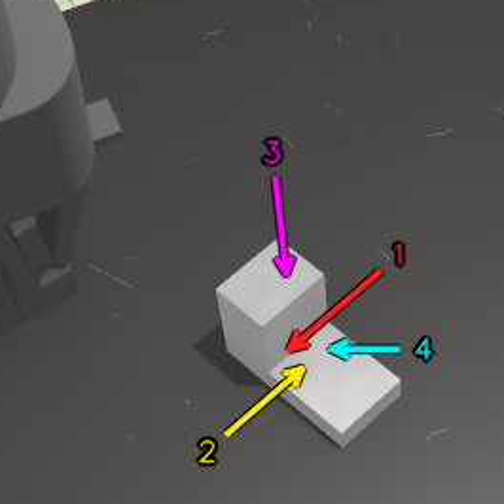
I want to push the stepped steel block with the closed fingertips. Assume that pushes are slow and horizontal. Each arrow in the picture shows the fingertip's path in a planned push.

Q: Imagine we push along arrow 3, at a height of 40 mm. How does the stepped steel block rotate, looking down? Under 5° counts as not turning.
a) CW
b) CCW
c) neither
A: c
